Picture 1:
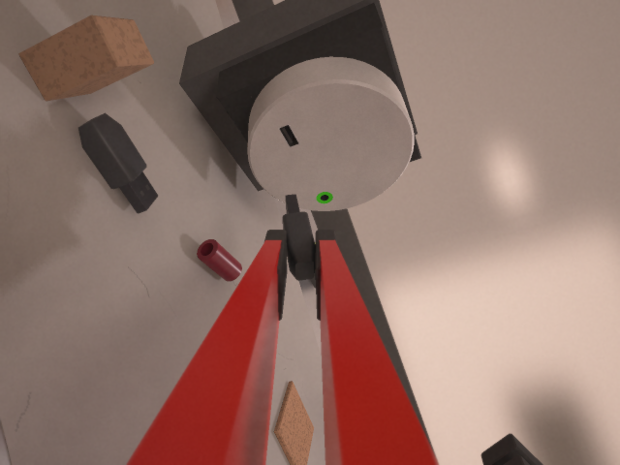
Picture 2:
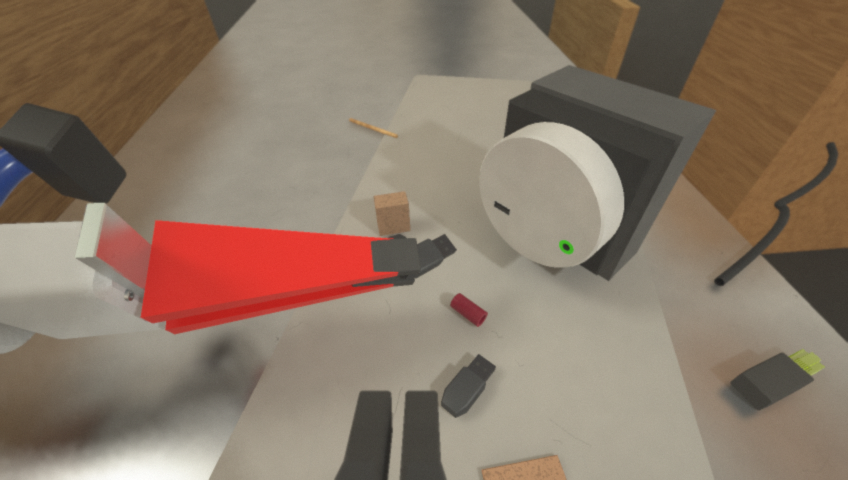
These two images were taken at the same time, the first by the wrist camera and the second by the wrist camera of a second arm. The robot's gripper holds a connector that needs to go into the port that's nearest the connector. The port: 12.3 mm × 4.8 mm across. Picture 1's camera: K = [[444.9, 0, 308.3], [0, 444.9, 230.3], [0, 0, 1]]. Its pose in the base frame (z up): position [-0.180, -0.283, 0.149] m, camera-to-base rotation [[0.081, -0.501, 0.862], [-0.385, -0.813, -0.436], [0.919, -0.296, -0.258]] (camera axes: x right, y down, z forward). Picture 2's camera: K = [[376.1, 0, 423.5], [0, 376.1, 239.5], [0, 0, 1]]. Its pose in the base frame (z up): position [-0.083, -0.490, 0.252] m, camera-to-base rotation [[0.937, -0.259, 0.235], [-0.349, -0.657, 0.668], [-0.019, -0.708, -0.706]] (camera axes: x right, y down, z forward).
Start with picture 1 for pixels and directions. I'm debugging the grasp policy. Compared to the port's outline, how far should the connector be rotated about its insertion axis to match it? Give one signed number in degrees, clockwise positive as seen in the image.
-23°
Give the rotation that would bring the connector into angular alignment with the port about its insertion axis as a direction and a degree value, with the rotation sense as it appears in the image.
anticlockwise 23 deg
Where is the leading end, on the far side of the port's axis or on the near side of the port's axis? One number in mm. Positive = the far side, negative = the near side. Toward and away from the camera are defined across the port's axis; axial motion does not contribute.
0
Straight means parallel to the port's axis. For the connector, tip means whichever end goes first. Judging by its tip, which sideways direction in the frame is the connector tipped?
Left
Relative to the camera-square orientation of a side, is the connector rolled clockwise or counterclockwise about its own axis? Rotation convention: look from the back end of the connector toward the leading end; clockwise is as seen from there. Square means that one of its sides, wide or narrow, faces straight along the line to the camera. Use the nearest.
clockwise
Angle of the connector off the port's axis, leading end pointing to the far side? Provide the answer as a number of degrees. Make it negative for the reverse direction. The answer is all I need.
4
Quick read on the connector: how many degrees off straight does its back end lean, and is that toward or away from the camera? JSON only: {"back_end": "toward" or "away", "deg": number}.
{"back_end": "toward", "deg": 4}
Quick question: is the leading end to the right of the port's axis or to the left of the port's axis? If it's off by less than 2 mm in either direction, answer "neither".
neither
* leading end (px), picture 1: (291, 205)
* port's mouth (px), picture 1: (289, 136)
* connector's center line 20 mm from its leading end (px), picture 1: (298, 240)
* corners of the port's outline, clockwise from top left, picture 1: (278, 128), (288, 124), (299, 143), (290, 147)
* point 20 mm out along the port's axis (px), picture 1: (290, 164)
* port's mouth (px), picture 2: (501, 207)
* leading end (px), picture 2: (449, 243)
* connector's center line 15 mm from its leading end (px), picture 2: (430, 253)
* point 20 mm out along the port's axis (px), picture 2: (480, 222)
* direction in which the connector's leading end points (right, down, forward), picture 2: [0.76, -0.38, 0.53]
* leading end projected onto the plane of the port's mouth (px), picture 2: (501, 208)
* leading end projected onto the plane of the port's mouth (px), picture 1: (287, 136)
